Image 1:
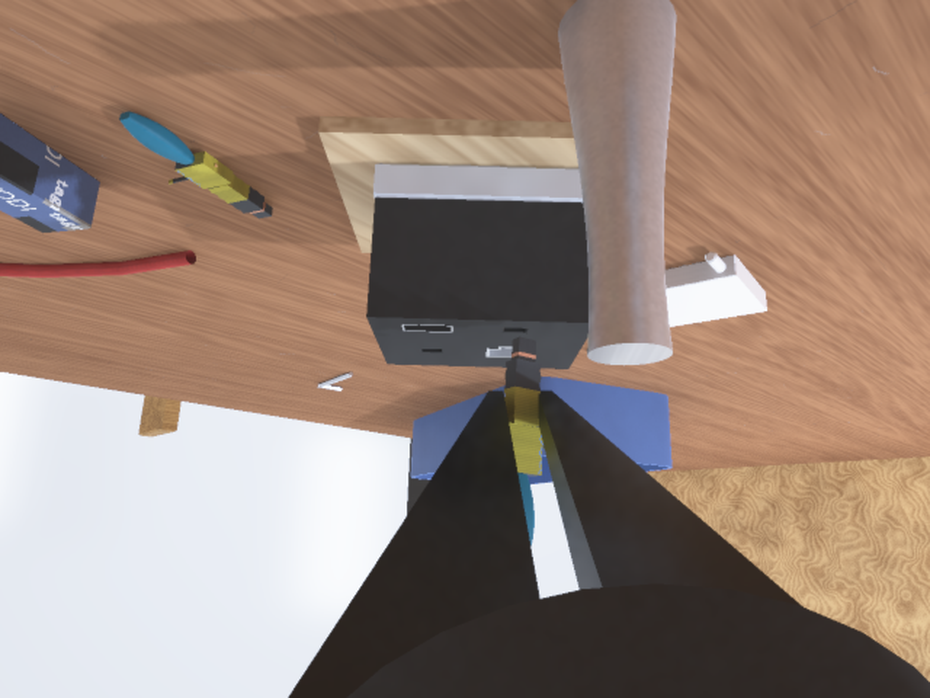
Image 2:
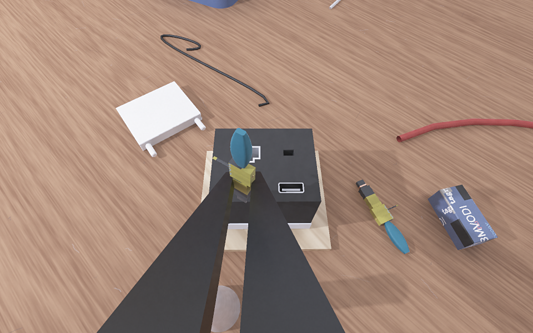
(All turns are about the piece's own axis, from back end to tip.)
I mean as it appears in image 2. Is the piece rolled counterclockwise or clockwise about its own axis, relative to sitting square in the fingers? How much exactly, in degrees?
clockwise, 31°
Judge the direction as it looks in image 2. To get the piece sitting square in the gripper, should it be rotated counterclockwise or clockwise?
counterclockwise
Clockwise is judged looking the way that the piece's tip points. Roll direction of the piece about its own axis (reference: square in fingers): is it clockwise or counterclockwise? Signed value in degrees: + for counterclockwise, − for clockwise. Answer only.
-31
